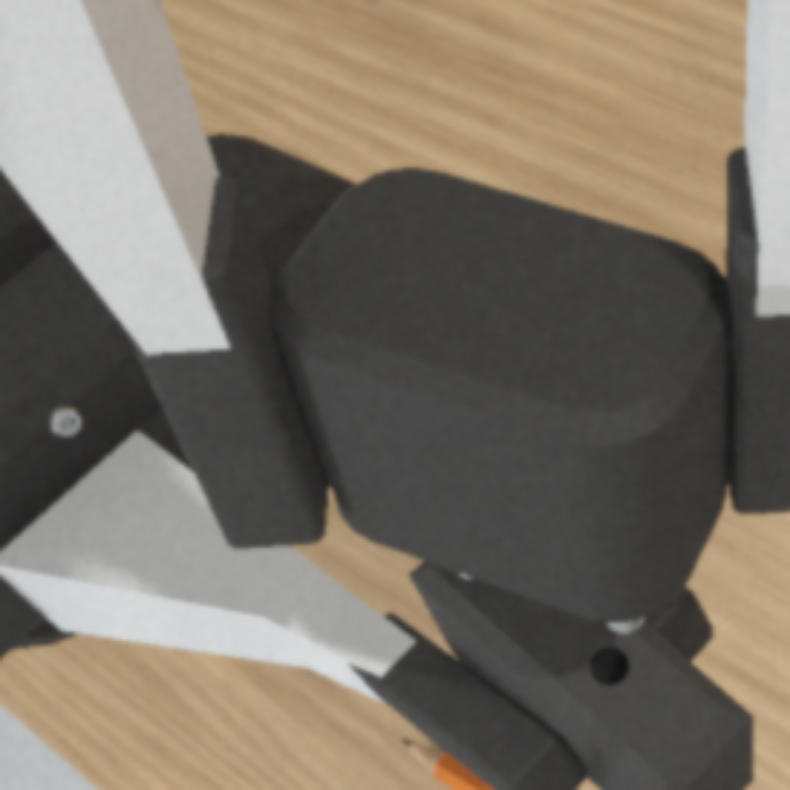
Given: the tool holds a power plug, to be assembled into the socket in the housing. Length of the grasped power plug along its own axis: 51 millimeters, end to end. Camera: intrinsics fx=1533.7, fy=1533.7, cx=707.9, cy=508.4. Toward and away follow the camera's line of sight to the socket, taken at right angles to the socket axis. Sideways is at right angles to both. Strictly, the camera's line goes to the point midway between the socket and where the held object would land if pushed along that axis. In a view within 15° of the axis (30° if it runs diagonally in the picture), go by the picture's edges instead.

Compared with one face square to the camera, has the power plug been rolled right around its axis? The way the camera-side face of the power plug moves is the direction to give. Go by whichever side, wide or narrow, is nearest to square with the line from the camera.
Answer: no
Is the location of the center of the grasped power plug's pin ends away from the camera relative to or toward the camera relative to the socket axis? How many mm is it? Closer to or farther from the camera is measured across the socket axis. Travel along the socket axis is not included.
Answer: toward, 2 mm
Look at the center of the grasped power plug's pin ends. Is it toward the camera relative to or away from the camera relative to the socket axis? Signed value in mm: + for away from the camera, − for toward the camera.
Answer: -2
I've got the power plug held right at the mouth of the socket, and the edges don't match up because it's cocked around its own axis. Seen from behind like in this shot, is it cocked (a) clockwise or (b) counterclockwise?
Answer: b
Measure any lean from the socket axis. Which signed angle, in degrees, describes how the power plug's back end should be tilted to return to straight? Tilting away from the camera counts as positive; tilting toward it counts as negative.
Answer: -9°
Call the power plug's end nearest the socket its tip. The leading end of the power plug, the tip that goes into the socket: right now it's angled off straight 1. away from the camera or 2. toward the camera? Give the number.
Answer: 2
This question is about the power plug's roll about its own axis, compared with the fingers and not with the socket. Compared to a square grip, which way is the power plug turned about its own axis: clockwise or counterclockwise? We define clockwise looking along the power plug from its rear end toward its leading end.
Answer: clockwise
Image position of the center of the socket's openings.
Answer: (553, 616)
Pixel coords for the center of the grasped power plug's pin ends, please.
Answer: (548, 591)
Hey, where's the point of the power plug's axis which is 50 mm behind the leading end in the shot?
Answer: (499, 292)
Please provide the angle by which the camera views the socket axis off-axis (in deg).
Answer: 22 degrees
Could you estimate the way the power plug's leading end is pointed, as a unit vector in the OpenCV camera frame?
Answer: [0.00, 0.56, 0.83]
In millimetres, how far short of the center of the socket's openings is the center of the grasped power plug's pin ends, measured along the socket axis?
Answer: 13 mm
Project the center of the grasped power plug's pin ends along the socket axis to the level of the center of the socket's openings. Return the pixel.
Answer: (561, 629)
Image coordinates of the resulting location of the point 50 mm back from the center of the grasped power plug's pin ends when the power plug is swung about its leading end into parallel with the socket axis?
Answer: (474, 375)
